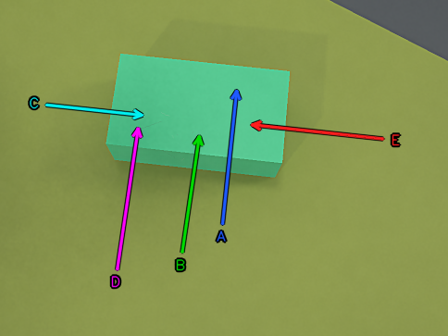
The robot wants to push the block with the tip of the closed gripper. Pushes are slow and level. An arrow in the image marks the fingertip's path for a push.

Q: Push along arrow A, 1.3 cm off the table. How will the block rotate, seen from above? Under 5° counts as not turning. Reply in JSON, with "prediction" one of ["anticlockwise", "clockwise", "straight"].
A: {"prediction": "anticlockwise"}

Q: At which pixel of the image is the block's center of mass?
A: [199, 117]

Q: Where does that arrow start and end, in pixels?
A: From [222, 223] to [236, 91]
